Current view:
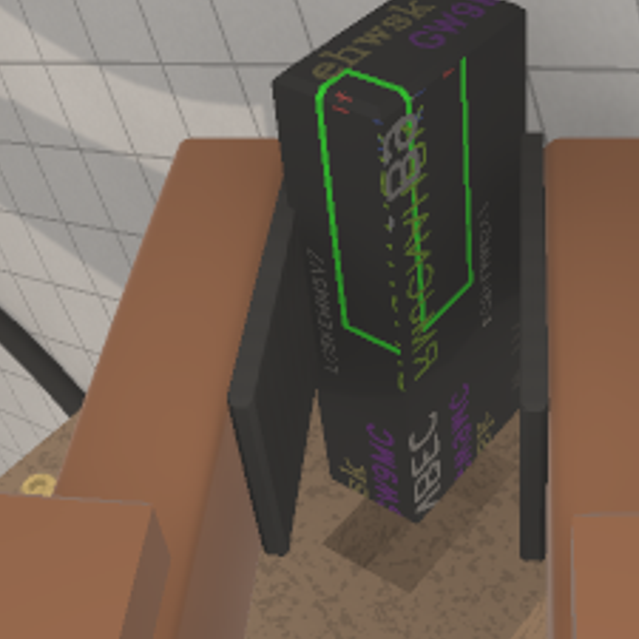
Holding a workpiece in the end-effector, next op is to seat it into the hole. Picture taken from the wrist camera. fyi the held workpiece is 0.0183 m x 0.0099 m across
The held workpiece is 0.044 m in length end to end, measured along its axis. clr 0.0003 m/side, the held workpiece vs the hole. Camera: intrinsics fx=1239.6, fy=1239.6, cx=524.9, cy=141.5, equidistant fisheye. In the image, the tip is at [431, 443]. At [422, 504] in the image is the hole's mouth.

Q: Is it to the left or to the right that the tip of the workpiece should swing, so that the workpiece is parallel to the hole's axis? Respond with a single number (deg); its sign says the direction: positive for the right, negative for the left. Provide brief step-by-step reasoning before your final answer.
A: Tip at [431, 443]
30 mm back along its center line: [413, 192]
If it were straight, that would be at [413, 192]
The difference has a component of 0.0 px to the left
At about 12.52 px/mm, that's 0.0 / 12.52 = 0.0 mm
Its tail end leans asin(0.0 / 30) = 0° that way
So: 0

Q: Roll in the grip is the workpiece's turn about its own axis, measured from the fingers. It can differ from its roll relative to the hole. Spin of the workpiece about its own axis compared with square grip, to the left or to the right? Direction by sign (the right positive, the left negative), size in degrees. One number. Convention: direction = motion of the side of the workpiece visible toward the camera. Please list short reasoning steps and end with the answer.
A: Across its tip, its midline runs from [394, 425] to [468, 461]
Square in the fingers, that would run from [386, 442] to [476, 443]
So it's rolled about 32° to the left
So: -32
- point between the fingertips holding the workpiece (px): [422, 210]
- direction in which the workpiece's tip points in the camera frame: [0.00, 0.82, 0.57]
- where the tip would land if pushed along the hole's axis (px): [435, 490]
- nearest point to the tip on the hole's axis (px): [417, 457]
